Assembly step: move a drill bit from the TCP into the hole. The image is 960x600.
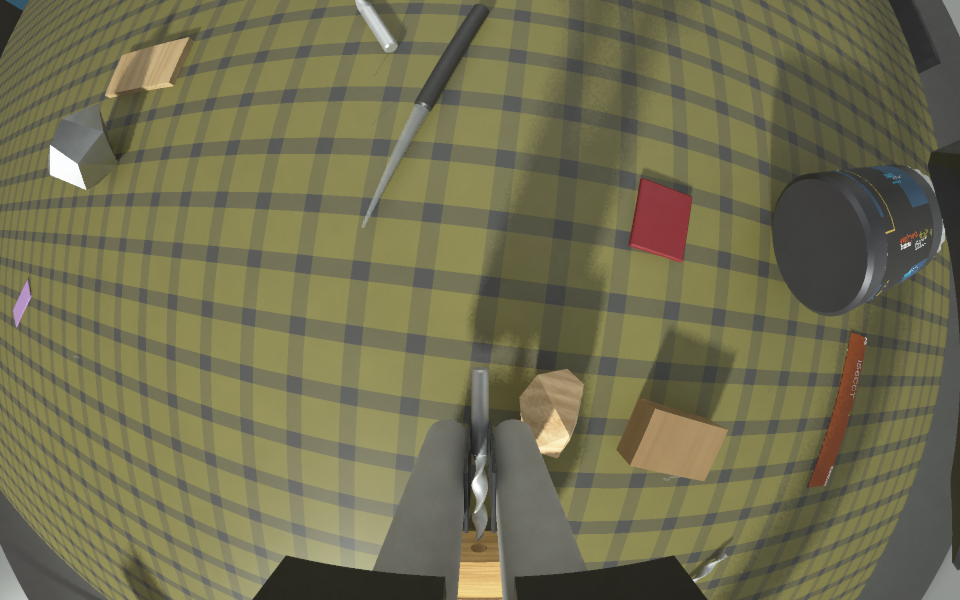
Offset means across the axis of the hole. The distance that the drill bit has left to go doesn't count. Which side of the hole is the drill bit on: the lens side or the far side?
the far side

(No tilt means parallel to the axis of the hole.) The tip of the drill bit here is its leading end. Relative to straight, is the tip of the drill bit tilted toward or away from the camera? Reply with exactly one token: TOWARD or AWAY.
AWAY

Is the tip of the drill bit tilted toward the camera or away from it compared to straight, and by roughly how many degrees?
Away from the camera, 2°
